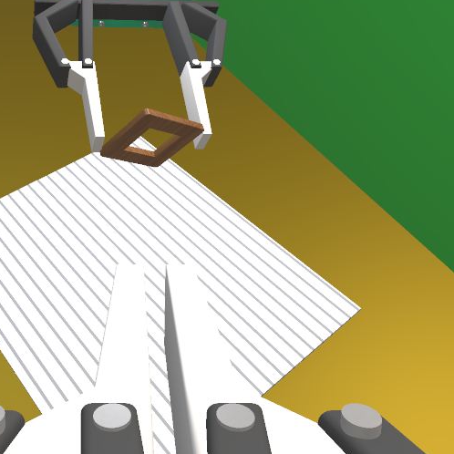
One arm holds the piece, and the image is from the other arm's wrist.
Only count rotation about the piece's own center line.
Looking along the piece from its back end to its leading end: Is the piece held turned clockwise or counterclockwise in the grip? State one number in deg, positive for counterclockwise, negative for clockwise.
28
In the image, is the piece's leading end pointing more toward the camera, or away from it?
toward
